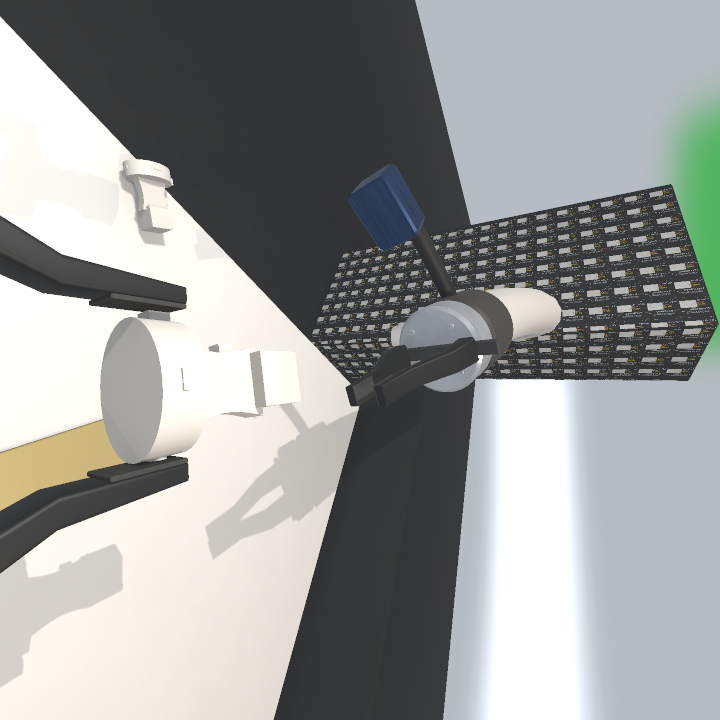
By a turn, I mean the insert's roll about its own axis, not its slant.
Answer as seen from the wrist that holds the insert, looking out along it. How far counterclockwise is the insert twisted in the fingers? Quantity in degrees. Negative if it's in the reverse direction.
+7.0
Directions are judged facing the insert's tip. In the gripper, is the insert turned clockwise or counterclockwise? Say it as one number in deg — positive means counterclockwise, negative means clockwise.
-7.0
